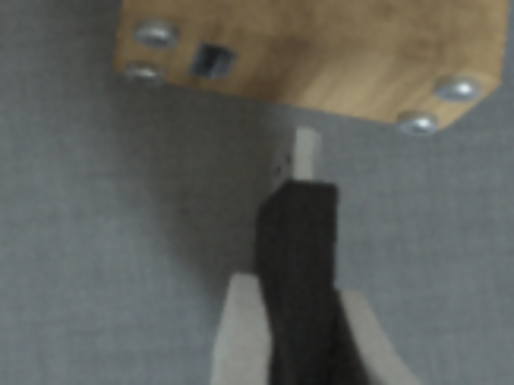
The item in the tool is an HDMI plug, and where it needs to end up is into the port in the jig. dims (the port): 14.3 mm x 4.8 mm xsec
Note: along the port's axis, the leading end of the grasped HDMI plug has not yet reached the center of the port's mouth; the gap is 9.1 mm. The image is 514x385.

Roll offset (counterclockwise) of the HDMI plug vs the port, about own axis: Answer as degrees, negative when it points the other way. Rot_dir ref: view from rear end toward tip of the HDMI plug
-3
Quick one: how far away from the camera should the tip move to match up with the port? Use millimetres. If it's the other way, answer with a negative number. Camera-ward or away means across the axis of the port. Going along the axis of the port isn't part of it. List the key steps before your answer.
Tip at (298, 140), port at (213, 62)
Gap along the axis ≈ 9.1 mm
Pushed straight in, it lands at (306, 85)
Its miss has a component of 10.8 px farther from the camera
Scale that way ≈ 2.16 px/mm
Offset = 10.8 / 2.16 = 5.0 mm
=> -5.0
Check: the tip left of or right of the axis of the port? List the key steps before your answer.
Tip at (298, 140), port at (213, 62)
Gap along the axis ≈ 9.1 mm
Pushed straight in, it lands at (306, 85)
Its miss has a component of 95.6 px right
Scale that way ≈ 6.45 px/mm
Offset = 95.6 / 6.45 = 14.8 mm
=> Right
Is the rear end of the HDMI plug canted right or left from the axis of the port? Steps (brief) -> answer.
Tip at (298, 140)
30 mm back along its center line: (289, 331)
If it were straight, that would be at (272, 330)
The difference has a component of 16.8 px right
At about 6.67 px/mm, that's 16.8 / 6.67 = 2.5 mm
Its rear end leans asin(2.5 / 30) = 5° that way, so its tip points left
=> Right
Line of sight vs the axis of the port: 70 deg
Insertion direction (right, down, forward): [0.16, -0.97, 0.17]
